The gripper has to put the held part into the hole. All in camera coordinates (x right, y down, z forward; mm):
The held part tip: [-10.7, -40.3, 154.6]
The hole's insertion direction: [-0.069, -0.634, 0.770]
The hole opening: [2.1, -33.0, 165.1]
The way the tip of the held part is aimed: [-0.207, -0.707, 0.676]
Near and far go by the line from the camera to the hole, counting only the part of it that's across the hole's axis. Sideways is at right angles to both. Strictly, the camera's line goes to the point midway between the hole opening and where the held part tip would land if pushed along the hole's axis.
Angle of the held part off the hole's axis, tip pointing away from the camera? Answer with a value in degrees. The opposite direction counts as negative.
-7

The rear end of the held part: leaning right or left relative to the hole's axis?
Right

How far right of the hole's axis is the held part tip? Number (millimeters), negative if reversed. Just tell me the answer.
-12.0

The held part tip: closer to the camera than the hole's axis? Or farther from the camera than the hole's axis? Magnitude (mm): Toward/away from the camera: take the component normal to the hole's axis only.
Closer, 13.3 mm
